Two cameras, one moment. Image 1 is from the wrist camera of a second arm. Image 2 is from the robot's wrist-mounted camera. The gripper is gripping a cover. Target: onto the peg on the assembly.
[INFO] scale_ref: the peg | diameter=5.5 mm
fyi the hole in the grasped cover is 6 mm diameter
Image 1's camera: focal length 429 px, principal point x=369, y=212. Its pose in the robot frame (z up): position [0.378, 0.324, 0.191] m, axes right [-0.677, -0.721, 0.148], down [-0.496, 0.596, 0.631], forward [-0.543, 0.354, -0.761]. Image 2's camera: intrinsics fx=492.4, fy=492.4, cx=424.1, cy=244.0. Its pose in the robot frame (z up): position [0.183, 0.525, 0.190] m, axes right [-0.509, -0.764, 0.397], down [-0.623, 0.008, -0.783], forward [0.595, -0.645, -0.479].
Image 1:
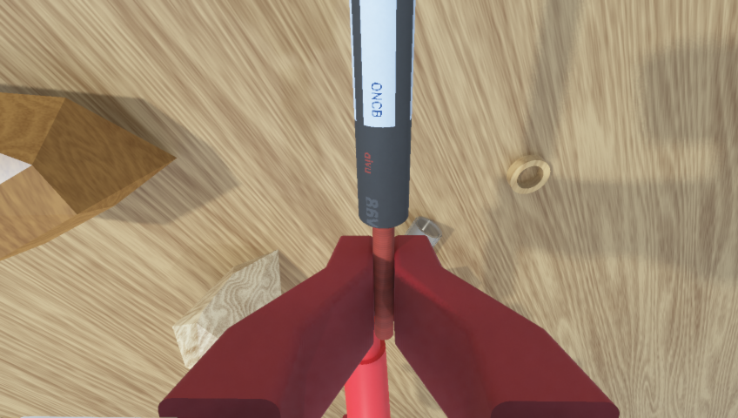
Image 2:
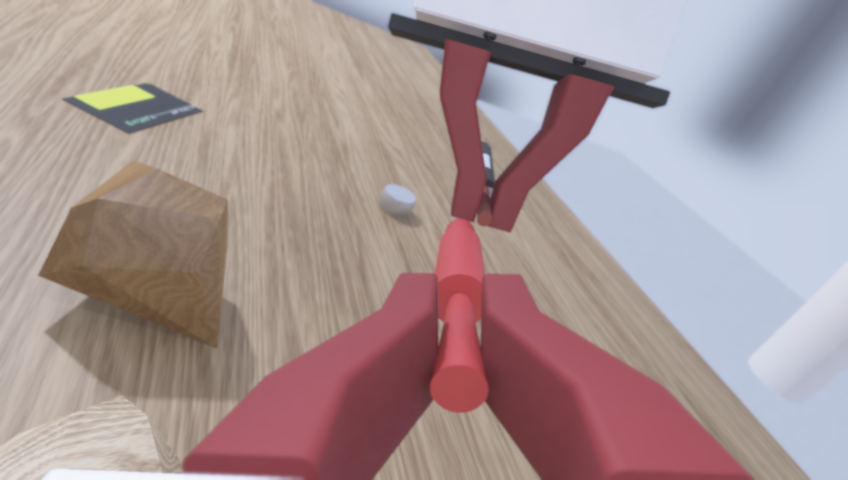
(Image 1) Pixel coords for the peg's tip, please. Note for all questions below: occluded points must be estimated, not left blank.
x=384, y=332
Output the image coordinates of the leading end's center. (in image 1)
x=360, y=314
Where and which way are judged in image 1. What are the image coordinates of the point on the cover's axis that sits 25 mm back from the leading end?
x=364, y=367
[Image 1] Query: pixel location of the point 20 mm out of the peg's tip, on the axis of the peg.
x=384, y=375
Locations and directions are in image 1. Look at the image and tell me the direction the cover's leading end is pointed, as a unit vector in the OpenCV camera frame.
[-0.05, -0.85, -0.53]
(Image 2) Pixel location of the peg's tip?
x=484, y=219
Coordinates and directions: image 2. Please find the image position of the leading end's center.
x=460, y=232
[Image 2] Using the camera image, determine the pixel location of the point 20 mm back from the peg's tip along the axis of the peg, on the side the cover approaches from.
x=485, y=238
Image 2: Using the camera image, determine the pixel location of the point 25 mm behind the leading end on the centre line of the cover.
x=460, y=257
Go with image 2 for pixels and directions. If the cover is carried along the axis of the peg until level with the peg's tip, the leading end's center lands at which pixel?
x=460, y=232
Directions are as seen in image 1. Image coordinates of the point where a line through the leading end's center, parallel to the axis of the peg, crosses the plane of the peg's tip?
x=360, y=314
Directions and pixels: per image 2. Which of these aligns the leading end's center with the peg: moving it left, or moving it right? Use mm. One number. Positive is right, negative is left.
9
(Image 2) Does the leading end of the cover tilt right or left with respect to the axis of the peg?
Left
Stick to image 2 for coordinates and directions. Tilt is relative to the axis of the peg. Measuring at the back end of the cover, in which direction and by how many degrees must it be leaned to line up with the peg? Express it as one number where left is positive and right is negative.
+2°
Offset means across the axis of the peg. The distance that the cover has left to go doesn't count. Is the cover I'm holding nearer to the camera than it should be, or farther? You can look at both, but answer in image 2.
It's farther than it should be.
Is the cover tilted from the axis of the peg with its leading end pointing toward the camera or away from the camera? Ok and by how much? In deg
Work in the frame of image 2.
1 degree away
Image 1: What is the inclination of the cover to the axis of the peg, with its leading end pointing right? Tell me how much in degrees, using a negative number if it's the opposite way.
-1
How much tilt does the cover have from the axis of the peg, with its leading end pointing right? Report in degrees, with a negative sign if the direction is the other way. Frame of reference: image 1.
-1
